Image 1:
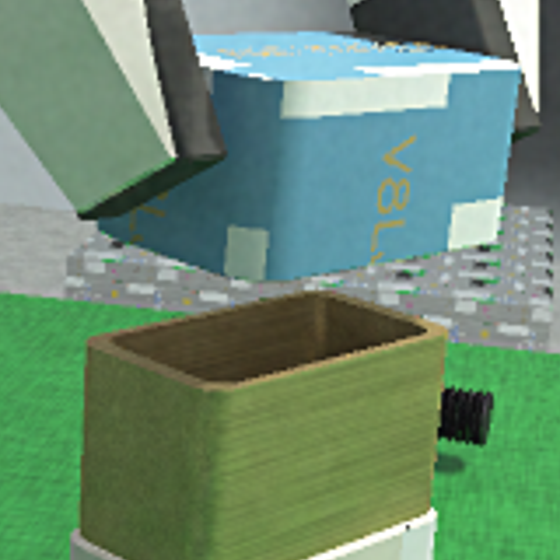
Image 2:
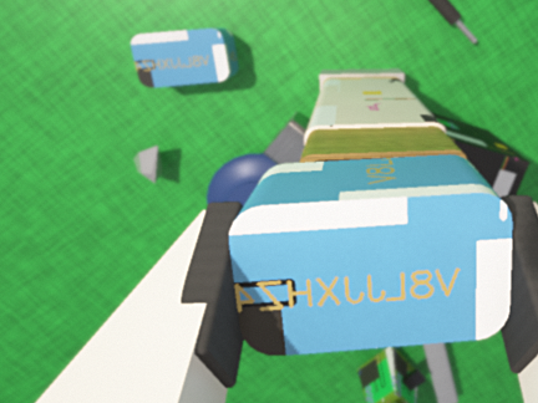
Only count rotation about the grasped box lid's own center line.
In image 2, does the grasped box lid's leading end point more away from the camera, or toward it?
Away
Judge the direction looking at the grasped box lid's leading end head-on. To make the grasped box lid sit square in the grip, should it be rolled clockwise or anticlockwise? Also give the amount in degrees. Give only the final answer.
Anticlockwise, 2.4°
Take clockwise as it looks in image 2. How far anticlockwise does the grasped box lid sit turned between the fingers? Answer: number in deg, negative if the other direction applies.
2.4
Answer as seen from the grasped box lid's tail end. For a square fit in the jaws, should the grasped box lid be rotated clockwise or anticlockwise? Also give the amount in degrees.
Clockwise, 2.4°
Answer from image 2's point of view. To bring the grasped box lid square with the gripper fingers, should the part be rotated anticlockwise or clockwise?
Clockwise
